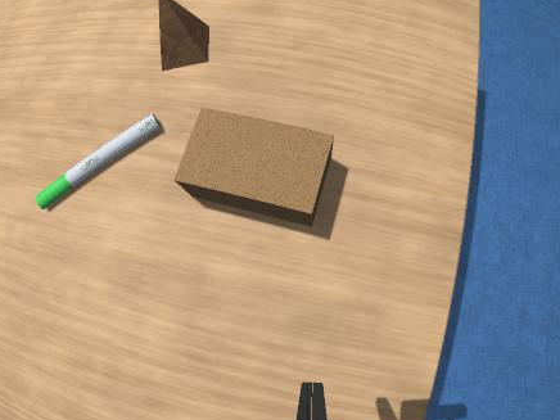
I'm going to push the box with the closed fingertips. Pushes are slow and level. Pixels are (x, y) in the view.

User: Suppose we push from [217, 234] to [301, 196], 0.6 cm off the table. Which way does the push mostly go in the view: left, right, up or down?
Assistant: right

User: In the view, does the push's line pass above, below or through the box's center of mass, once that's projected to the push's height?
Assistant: Below it

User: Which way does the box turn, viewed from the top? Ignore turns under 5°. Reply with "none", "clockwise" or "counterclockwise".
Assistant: counterclockwise
